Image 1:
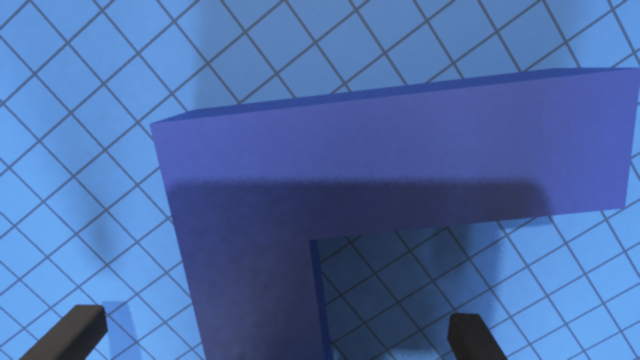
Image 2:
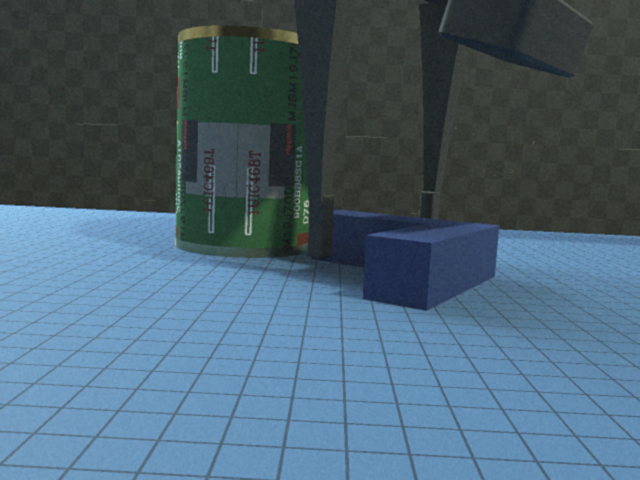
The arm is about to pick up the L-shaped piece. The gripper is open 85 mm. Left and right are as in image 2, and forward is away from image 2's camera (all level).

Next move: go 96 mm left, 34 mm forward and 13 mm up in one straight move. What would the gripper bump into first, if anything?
The can
